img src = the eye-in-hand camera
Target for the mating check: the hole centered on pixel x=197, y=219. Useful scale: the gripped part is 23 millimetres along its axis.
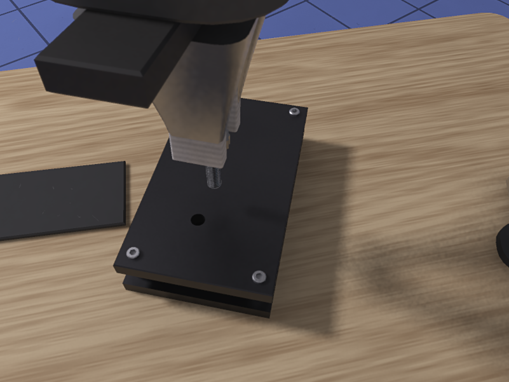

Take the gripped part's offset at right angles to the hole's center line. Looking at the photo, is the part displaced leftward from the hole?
No
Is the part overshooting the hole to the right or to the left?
right
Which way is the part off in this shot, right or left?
It's off to the right.
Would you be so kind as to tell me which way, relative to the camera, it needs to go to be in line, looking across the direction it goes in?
Toward the camera
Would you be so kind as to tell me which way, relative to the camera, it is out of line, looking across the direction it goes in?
Away from the camera
